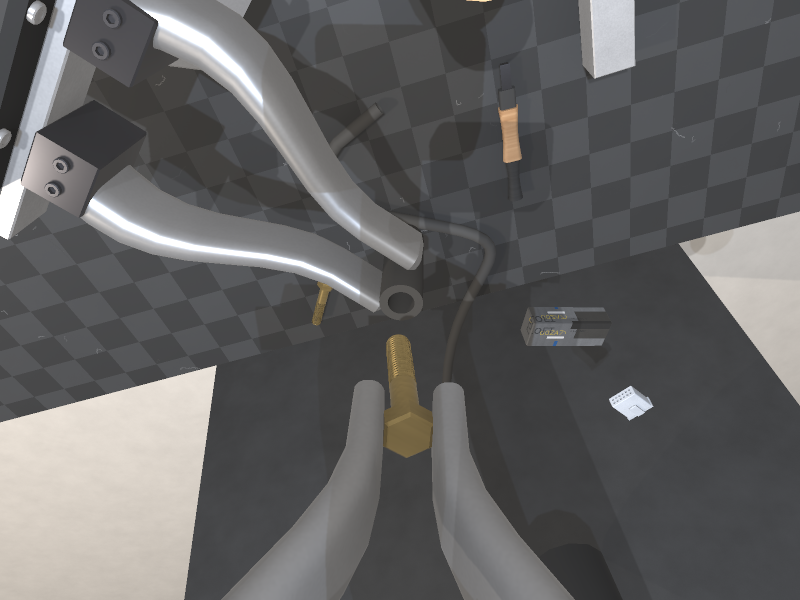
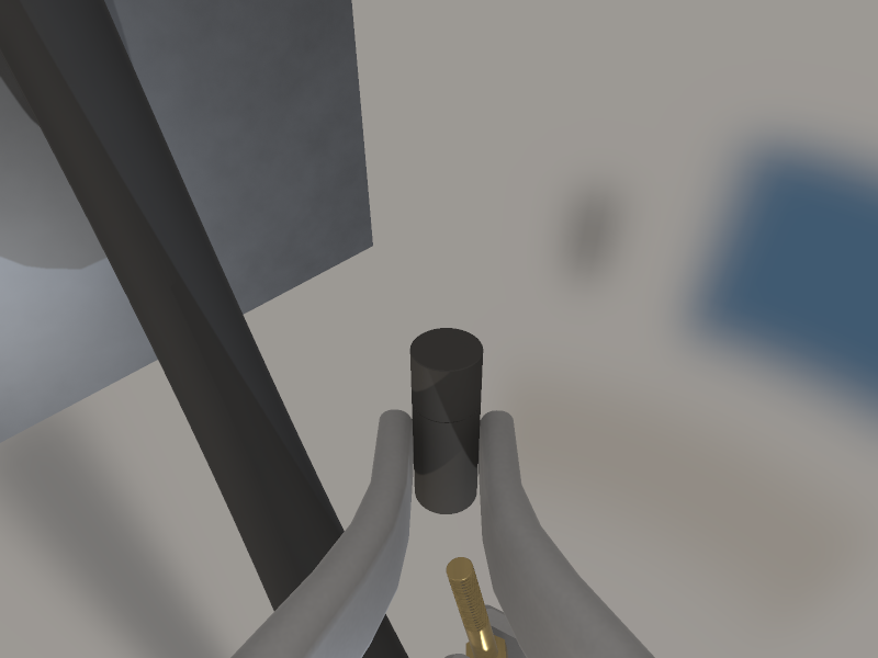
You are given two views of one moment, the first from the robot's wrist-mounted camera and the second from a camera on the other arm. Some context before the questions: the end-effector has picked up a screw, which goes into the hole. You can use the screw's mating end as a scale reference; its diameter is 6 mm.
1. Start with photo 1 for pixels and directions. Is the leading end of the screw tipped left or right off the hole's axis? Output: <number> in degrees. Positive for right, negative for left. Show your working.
Leading end at [398, 344]
30 mm back along its center line: [406, 418]
If it were straight, that would be at [392, 440]
The difference has a component of 12.7 px right
At about 5.0 px/mm, that's 12.7 / 5.0 = 2.5 mm
Its rear end leans asin(2.5 / 30) = 5° that way, so its leading end points left
Final answer: -5

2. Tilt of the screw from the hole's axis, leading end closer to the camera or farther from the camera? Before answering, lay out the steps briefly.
If it were straight, the screw would be seen about 40° from end-on
It's seen about 29° from end-on
Its rear end leans 40 - 29 = 11° closer to the camera, so its leading end points farther from the camera
Final answer: farther

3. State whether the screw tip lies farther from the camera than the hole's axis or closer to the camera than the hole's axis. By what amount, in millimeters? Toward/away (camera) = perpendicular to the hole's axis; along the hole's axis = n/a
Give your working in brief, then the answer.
Photo 1: leading end at [398, 344], hole at [401, 303]
Photo 2: leading end at [459, 567], hole at [445, 489]
Let g be the gap along the axis, d the offset away from photo 1's camera, and s the offset to the right in photo 1
s ≈ -0.1 mm
In photo 1 it looks 10.1 mm out along the axis: 0.59 g + 0.81 d = 10.1
In photo 2 it looks 15.9 mm out along the axis: 0.66 g - 0.38 d - 0.64 s = 15.9
Solving: g = 22.0 mm, d = -3.5 mm
Final answer: closer, 3.5 mm

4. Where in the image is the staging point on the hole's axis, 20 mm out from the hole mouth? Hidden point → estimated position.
[398, 350]

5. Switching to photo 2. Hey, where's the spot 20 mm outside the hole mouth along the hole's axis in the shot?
[445, 554]

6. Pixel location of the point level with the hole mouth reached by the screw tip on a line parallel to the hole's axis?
[461, 497]

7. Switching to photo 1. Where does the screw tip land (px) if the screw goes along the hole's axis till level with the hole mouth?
[401, 292]

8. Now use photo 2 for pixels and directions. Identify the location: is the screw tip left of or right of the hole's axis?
right

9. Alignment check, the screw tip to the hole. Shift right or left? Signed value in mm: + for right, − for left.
-3.0
